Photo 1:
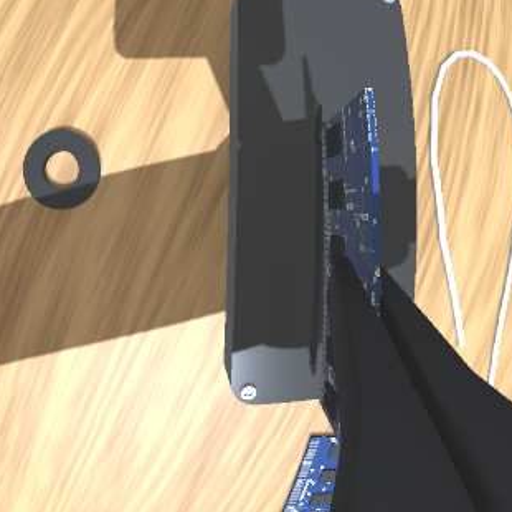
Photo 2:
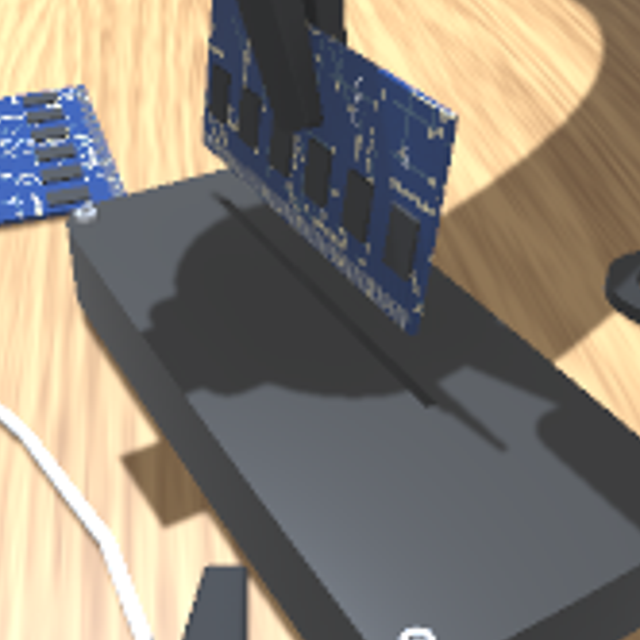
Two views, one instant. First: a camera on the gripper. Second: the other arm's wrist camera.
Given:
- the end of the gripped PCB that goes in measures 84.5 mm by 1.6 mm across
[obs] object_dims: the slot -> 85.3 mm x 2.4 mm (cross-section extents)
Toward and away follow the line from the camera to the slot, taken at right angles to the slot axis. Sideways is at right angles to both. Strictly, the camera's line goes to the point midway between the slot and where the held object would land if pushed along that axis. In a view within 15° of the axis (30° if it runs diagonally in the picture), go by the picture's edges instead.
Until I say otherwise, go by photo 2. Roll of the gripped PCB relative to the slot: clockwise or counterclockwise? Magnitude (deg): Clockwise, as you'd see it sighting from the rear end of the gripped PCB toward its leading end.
Counterclockwise, 1 degree
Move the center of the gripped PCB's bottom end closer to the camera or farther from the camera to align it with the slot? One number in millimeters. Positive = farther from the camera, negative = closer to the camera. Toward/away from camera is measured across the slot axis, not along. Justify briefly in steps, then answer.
Photo 2: leading end at (294, 225), slot at (312, 288)
Photo 1: leading end at (326, 271), slot at (319, 237)
Let g be the gap along the axis, d the offset away from photo 2's camera, and s the offset to the right in photo 2
s ≈ -3.6 mm
In photo 2 it looks 12.8 mm out along the axis: 0.83 g + 0.56 d + 0.01 s = 12.8
In photo 1 it looks 8.9 mm across the axis (down is positive): 0.97 d - 0.24 s = 8.9
Solving: g = 9.9 mm, d = 8.3 mm
Final answer: -8.3
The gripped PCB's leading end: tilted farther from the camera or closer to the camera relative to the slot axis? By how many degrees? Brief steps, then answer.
If it were straight, the gripped PCB would be seen about 59° from end-on
It's seen about 62° from end-on
Its rear end leans 62 - 59 = 3° farther from the camera, so its leading end points closer to the camera
Final answer: Closer, 3 degrees
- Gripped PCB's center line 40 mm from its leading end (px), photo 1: (372, 298)
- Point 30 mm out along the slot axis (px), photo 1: (359, 247)
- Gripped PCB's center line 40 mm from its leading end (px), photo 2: (316, 41)
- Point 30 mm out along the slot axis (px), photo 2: (312, 156)
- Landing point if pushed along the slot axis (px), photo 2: (295, 266)
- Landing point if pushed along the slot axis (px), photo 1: (315, 266)
